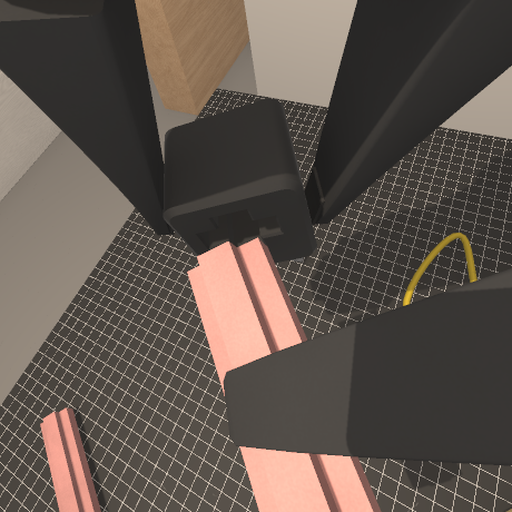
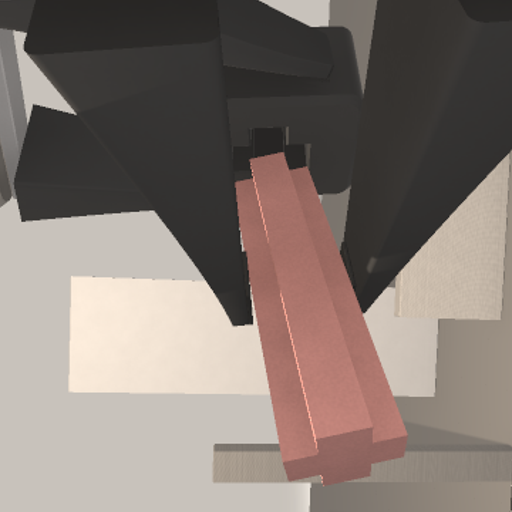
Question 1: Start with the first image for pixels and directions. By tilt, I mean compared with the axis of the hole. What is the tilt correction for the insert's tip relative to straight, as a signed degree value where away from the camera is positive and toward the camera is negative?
+5°
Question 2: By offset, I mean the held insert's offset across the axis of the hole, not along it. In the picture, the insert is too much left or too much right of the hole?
Too much left
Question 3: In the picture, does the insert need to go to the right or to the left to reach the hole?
It needs to go to the right.
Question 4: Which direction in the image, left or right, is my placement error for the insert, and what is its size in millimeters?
Left, 5.6 mm
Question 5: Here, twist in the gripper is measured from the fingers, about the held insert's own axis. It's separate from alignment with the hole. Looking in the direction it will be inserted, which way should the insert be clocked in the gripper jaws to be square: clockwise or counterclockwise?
Clockwise
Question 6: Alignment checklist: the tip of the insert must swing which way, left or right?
right
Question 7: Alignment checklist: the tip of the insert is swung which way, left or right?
left
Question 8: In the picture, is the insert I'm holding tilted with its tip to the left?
Yes
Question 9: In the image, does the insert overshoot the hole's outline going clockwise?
No.
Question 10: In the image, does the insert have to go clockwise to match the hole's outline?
Yes.
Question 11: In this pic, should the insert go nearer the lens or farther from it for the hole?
Nearer
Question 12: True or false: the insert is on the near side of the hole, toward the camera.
False
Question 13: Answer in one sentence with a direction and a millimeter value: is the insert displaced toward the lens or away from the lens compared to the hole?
It is displaced 2.0 mm away from the lens.
